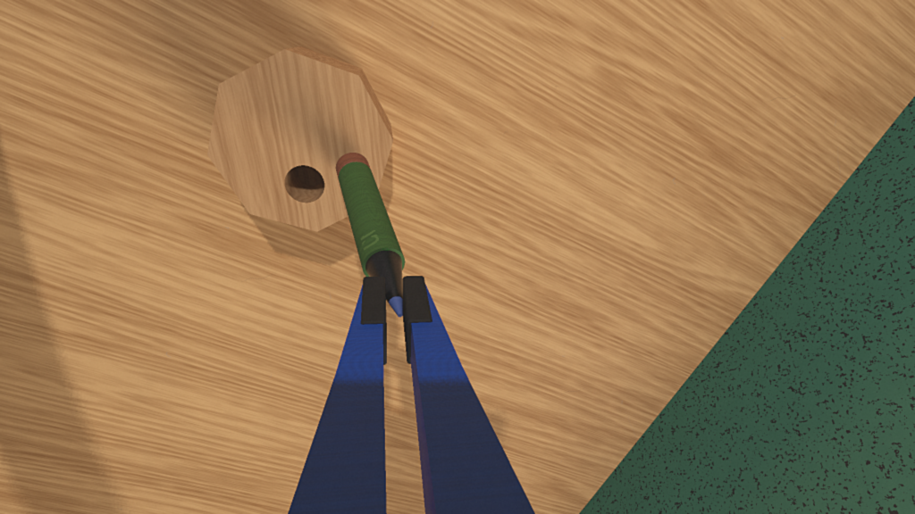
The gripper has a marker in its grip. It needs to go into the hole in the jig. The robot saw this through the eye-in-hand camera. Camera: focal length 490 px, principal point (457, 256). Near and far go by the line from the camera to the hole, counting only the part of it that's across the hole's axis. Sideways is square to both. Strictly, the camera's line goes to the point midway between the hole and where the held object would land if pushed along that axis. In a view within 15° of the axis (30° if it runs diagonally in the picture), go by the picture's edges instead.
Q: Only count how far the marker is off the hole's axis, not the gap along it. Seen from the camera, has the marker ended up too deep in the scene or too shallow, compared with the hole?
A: Too shallow
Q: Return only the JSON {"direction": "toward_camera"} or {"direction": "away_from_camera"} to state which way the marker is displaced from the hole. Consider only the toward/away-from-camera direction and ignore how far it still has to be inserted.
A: {"direction": "toward_camera"}
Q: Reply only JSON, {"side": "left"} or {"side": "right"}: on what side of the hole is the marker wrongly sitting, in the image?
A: {"side": "right"}
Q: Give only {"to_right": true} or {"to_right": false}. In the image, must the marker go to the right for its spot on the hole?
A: {"to_right": false}
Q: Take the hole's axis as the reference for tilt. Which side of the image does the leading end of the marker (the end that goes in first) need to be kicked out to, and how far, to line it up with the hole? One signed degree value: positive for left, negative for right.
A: -14.7°
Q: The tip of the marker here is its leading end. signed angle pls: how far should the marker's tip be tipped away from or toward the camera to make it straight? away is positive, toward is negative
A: +9.4°
